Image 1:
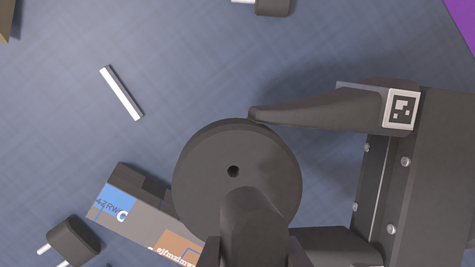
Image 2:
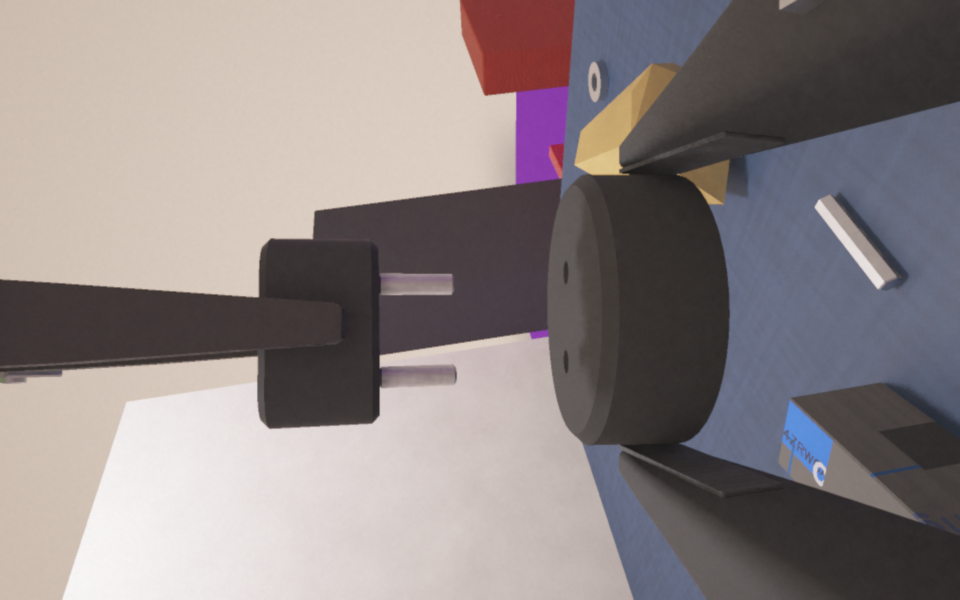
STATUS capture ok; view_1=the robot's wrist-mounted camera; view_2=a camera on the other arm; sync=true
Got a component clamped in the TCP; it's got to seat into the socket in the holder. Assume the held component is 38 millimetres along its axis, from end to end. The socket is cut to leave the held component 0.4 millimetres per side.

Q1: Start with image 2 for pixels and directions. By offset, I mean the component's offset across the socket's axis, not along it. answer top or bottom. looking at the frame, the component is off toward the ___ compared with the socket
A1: bottom

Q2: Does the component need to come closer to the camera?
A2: No.

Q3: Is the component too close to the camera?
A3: Yes.

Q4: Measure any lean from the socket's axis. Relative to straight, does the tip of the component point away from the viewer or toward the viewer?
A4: away
